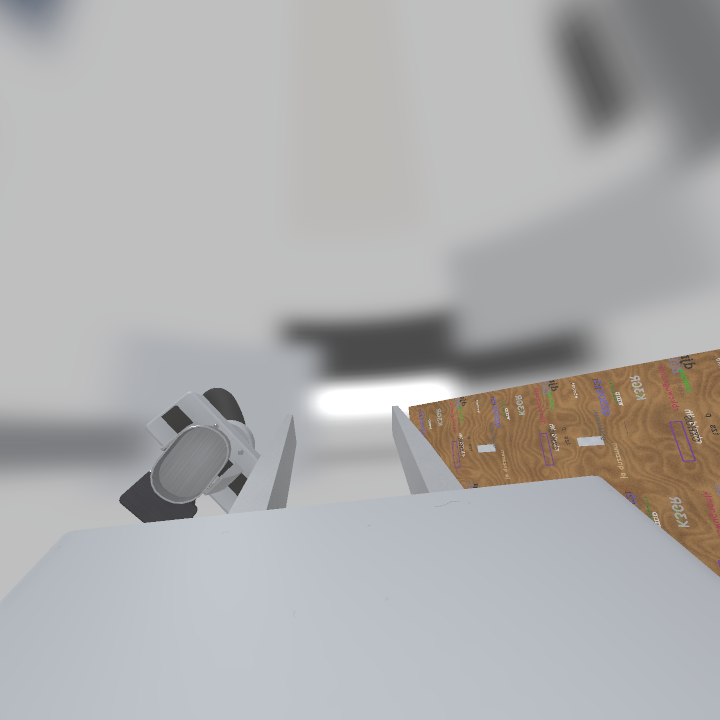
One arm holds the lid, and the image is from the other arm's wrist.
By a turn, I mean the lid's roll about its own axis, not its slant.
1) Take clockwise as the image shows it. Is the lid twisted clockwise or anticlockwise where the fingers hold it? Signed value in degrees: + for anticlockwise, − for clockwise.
+12
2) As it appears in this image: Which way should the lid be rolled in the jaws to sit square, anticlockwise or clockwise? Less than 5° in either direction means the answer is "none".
Clockwise
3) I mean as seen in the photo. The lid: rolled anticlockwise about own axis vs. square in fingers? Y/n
Yes
